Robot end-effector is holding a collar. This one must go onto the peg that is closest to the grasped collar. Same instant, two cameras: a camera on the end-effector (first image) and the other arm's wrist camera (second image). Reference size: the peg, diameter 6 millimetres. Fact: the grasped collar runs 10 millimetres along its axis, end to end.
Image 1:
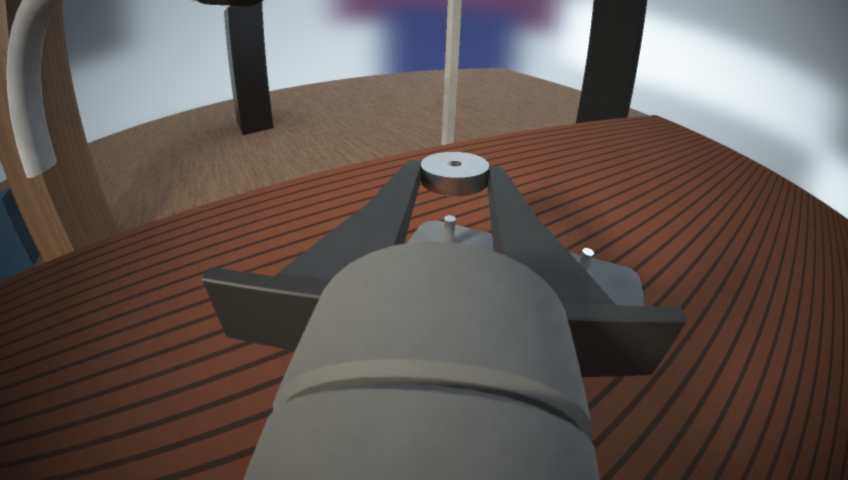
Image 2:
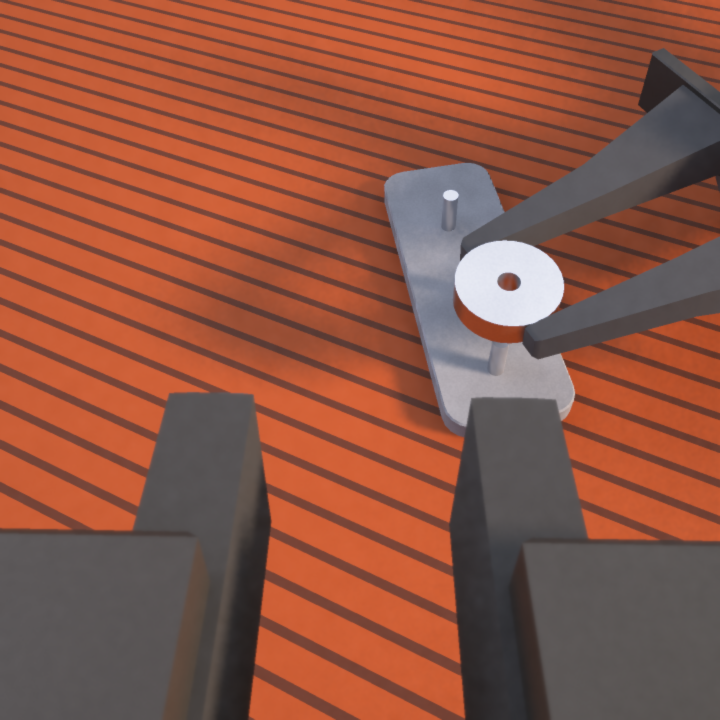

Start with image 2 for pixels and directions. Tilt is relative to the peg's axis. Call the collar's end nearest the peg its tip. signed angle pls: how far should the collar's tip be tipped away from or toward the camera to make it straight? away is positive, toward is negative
-3°
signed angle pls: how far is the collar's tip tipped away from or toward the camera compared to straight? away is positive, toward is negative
+3°
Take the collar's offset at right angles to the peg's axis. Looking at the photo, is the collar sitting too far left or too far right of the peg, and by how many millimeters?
Too far left, 1 mm
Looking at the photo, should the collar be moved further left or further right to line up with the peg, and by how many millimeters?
Further right, 1 mm
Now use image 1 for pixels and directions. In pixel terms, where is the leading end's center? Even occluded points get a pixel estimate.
(454, 181)
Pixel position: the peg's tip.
(450, 218)
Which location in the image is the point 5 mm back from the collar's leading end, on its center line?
(454, 172)
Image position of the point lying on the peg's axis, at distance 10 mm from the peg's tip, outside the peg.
(451, 201)
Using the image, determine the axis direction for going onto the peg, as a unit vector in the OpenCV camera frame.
[-0.03, 0.82, 0.57]
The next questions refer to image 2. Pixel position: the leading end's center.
(504, 300)
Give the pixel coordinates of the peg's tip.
(500, 340)
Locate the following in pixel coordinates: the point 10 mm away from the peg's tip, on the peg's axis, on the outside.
(504, 322)
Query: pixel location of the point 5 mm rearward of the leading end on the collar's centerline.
(507, 290)
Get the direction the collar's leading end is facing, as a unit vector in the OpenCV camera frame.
[0.04, 0.53, 0.85]
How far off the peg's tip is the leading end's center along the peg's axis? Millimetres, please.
21 mm
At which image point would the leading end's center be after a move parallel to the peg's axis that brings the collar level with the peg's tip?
(497, 339)
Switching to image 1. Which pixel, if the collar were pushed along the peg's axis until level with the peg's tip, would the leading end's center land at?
(451, 217)
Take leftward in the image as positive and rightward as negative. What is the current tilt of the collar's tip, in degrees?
-3°
